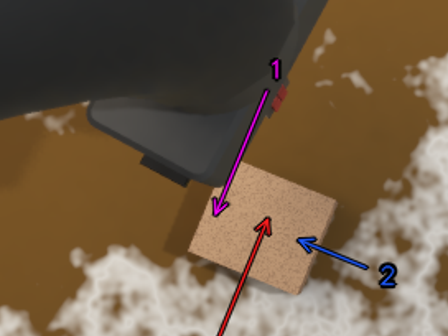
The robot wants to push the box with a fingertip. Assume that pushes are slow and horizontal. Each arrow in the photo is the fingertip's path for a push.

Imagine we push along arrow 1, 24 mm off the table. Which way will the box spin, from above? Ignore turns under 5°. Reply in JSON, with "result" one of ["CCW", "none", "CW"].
{"result": "CCW"}

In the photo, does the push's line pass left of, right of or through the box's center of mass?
Left of it

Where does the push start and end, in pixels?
From (266, 90) to (215, 213)
